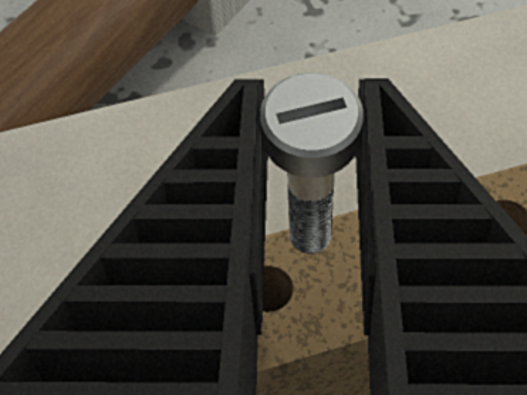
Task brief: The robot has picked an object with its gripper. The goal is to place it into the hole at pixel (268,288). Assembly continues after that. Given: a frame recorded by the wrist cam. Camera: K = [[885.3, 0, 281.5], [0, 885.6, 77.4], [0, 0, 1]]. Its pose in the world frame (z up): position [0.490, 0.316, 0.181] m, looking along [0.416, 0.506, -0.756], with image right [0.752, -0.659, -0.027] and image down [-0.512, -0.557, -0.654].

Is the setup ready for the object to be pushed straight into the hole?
Not yet. Swing the object's top 4° further from the camera, pivoting on its tip. Move the object 6.2 mm to the left and 2.7 mm nearer to the camera. Then slide it straight in.
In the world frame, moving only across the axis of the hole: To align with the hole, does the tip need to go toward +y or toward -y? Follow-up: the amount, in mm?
+y, 1.9 mm
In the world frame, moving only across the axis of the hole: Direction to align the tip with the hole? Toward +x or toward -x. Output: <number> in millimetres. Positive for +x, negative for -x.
-6.5
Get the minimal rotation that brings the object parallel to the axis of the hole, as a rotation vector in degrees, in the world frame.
[-3, 3, 0]
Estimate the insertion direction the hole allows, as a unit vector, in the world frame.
[0.00, 0.00, -1.00]
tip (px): (310,235)
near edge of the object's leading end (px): (311,254)
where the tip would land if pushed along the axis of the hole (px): (310,270)
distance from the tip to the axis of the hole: 6.8 mm
